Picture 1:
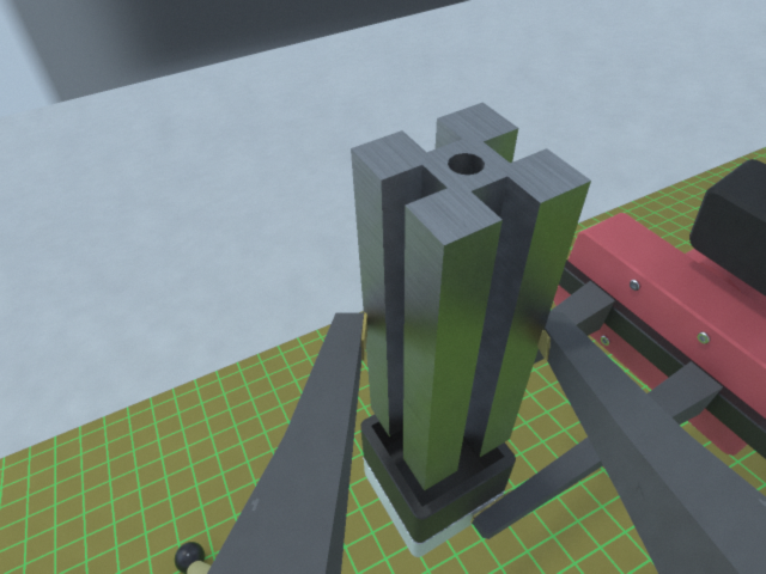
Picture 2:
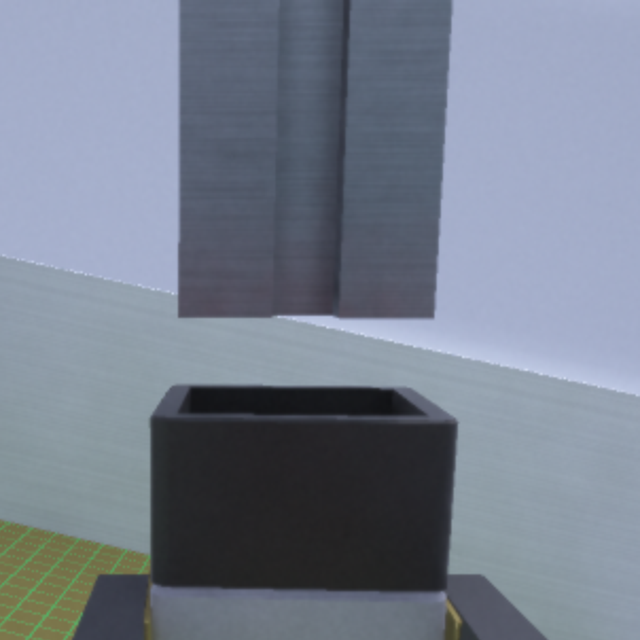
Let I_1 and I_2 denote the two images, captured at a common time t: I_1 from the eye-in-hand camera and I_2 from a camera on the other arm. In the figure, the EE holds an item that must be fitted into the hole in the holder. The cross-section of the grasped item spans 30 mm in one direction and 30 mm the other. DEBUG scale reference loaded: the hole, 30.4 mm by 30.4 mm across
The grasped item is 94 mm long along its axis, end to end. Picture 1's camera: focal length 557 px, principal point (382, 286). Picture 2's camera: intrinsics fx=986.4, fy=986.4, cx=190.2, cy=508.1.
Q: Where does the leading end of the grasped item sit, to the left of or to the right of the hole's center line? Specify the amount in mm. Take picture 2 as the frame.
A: 0.0 mm

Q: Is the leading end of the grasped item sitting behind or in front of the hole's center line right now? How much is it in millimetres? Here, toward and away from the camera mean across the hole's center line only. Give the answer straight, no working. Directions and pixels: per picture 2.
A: 0.1 mm in front

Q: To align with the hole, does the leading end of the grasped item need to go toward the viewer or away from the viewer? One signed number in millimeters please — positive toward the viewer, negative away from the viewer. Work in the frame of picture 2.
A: -0.1

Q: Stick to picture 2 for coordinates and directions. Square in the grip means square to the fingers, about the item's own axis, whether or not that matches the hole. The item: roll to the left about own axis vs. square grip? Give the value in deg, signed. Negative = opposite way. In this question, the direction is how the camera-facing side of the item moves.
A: -31

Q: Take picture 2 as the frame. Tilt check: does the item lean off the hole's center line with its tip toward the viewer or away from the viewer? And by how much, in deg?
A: 1 deg toward
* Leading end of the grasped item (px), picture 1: (438, 423)
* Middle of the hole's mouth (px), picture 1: (436, 440)
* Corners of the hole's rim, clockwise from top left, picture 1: (370, 425), (448, 384), (504, 456), (422, 507)
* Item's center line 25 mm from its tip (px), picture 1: (443, 377)
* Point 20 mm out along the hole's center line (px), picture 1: (440, 408)
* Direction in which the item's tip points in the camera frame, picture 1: [0.02, 0.67, 0.74]
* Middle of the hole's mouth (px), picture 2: (296, 399)
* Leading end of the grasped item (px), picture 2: (298, 314)
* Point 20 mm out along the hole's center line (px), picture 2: (300, 247)
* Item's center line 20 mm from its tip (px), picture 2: (303, 155)
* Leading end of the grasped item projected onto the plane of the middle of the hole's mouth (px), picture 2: (296, 399)
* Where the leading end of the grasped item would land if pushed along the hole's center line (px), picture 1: (436, 440)
